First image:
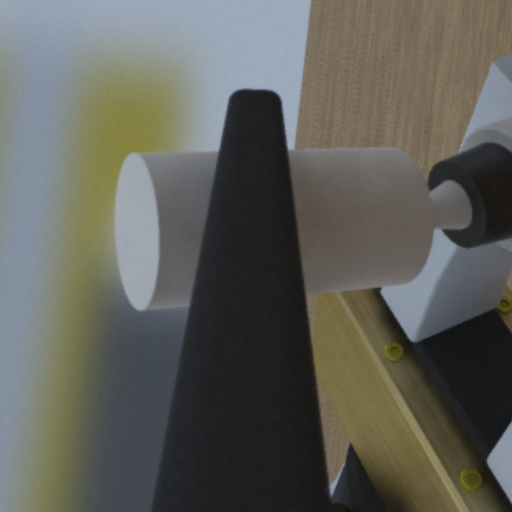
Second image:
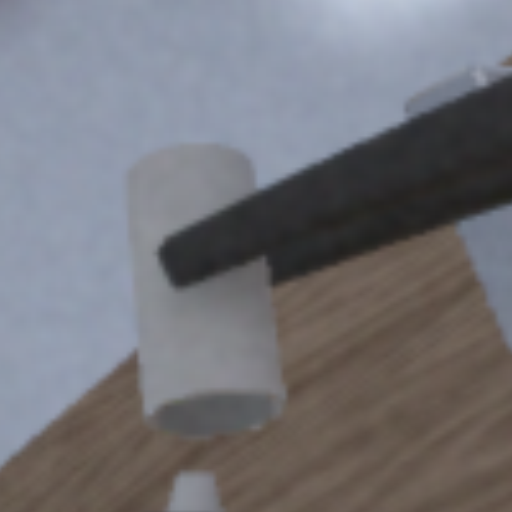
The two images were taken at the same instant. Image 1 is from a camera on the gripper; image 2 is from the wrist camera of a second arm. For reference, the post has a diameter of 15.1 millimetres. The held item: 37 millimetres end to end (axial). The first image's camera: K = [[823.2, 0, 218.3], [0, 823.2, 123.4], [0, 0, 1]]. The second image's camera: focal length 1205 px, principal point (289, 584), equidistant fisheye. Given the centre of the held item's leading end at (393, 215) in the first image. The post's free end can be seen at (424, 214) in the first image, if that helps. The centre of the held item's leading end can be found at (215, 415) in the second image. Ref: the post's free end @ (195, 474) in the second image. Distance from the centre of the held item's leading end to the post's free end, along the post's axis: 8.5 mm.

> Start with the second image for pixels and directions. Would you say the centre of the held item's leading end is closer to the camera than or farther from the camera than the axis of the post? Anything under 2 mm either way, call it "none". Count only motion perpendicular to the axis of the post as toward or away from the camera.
Farther

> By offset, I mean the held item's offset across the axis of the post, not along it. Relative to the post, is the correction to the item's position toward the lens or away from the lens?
Toward the lens

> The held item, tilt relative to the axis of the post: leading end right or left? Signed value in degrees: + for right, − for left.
8

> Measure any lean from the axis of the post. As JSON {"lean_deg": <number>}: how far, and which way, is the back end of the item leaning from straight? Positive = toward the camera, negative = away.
{"lean_deg": -11}

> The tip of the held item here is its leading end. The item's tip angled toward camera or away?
toward
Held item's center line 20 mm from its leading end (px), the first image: (261, 223)
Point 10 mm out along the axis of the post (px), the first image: (367, 234)
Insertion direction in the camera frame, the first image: [0.91, -0.24, 0.34]
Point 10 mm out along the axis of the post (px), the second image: (198, 397)
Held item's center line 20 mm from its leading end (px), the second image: (200, 280)
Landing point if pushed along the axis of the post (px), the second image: (213, 478)
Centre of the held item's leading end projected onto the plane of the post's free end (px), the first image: (443, 198)

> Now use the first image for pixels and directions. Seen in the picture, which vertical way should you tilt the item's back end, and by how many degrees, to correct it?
Down, 12°

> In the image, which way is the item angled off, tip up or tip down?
Tip down

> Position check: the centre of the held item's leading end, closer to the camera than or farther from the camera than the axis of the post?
Closer

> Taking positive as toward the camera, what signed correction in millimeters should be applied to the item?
-6 mm
